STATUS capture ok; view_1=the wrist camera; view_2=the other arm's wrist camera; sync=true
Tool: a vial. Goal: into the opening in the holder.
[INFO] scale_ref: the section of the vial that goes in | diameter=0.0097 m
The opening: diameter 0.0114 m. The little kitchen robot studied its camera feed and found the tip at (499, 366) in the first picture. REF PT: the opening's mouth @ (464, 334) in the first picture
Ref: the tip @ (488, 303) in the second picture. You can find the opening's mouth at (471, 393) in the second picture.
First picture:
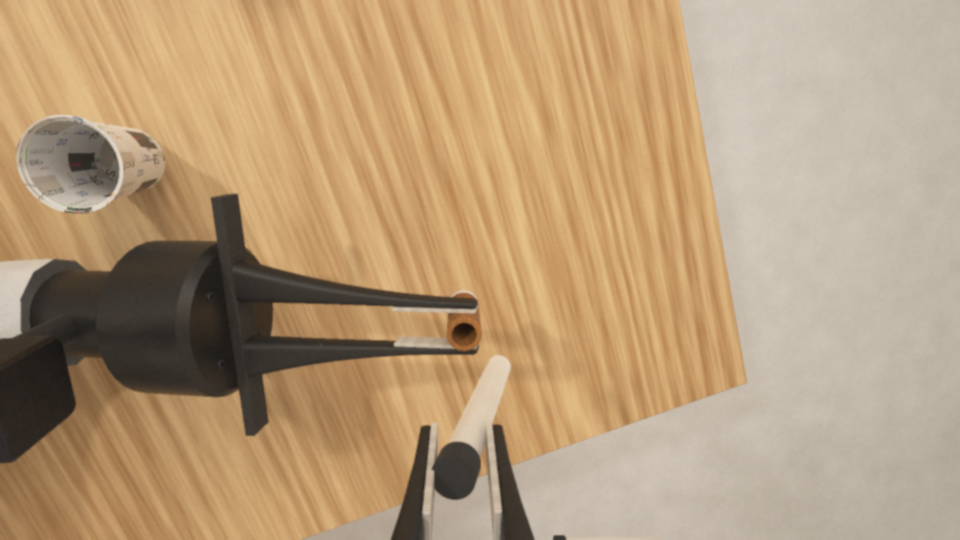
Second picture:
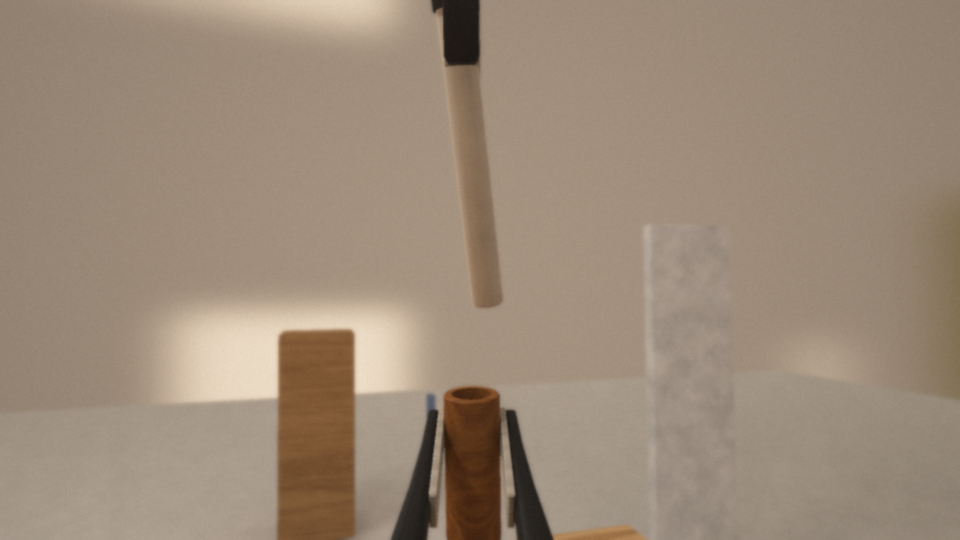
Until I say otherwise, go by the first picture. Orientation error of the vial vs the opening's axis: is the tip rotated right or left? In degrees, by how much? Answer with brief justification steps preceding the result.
Tip at (499, 366)
50 mm back along its center line: (479, 413)
If it were straight, that would be at (509, 428)
The difference has a component of 28.7 px left
At about 3.1 px/mm, that's 28.7 / 3.1 = 9.3 mm
Its back end leans asin(9.3 / 50) = 11° that way, so its tip points right
=> Right, 11°
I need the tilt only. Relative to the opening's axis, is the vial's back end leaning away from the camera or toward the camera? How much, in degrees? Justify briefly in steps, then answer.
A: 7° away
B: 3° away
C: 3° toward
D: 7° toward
Tip at (499, 366)
50 mm back along its center line: (479, 413)
If it were straight, that would be at (509, 428)
The difference has a component of 16.2 px toward the camera
At about 2.81 px/mm, that's 16.2 / 2.81 = 5.8 mm
Its back end leans asin(5.8 / 50) = 7° that way, so its tip points away from the camera
=> D
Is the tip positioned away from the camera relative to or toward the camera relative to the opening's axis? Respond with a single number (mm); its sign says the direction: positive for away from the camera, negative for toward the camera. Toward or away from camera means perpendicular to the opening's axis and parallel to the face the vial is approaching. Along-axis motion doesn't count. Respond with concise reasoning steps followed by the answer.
The first picture: tip at (499, 366), opening at (464, 334)
The second picture: tip at (488, 303), opening at (471, 393)
Let g be the gap along the axis, d the offset away from the first picture's camera, and s the offset to the right in the first picture
s ≈ 13.6 mm
In the first picture it looks 13.2 mm out along the axis: 0.35 g + 0.94 d - 0.07 s = 13.2
In the second picture it looks 27.0 mm out along the axis: 0.96 g + 0.02 d + 0.29 s = 27.0
Solving: g = 23.9 mm, d = 6.2 mm
=> 6.2
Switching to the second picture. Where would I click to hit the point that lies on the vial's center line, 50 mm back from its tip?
(468, 136)
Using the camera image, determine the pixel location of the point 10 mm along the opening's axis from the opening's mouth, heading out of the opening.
(471, 358)
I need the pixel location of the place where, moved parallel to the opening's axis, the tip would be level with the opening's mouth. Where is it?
(489, 380)
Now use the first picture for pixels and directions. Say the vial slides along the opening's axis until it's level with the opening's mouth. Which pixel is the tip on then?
(495, 344)
